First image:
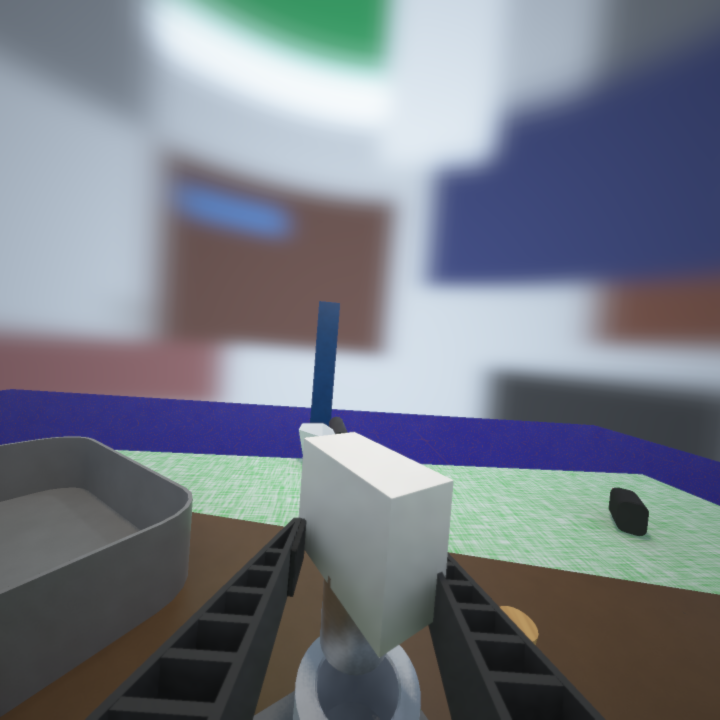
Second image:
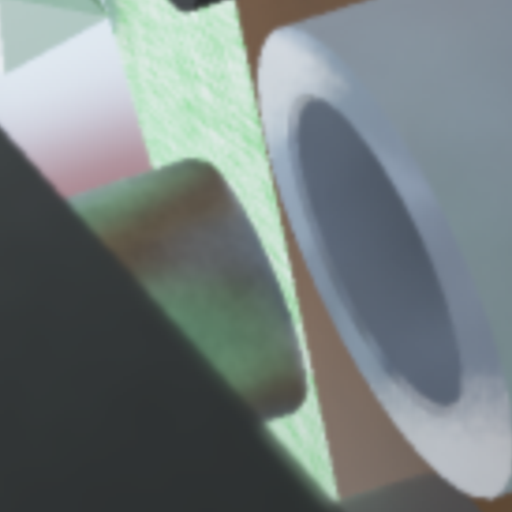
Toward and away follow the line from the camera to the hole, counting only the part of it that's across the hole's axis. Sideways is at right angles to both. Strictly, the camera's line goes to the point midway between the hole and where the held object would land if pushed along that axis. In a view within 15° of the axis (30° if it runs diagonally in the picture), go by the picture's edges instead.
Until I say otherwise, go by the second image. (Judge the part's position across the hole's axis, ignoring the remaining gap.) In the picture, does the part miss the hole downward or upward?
It misses upward in the picture.
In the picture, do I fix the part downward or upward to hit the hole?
Fix it downward in the picture.
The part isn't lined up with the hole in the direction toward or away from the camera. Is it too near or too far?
Too far
